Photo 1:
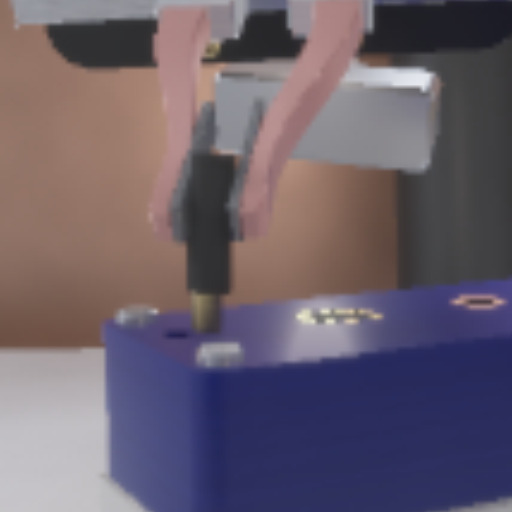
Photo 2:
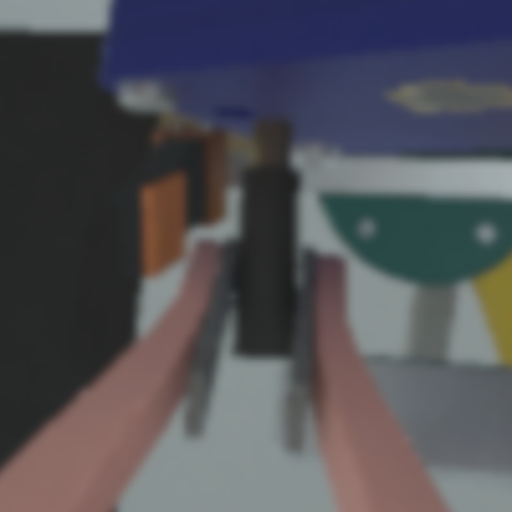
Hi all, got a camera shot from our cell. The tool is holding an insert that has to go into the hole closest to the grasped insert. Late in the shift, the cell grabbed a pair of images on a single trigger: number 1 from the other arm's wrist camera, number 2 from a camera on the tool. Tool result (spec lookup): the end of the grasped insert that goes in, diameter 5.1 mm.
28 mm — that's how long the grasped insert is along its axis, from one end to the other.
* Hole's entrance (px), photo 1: [178, 333]
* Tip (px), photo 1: [206, 330]
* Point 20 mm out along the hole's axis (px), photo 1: [175, 211]
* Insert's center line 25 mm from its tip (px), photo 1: [213, 175]
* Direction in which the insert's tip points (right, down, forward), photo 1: [-0.05, 1.00, 0.09]
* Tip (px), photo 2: [273, 123]
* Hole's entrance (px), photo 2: [234, 113]
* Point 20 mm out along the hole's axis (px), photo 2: [218, 275]
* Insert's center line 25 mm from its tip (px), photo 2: [264, 327]
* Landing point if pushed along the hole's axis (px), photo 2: [273, 117]
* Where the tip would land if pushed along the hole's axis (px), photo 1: [206, 335]
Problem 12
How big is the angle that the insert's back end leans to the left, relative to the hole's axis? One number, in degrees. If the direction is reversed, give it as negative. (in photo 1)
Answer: -3.5
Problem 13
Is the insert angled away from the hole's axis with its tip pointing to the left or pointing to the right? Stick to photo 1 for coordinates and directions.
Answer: Left
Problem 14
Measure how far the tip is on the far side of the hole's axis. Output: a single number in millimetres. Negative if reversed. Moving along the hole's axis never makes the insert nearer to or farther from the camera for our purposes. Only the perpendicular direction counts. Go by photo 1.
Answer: -1.7
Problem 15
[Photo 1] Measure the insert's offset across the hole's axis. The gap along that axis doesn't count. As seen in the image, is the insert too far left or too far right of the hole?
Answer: Too far right
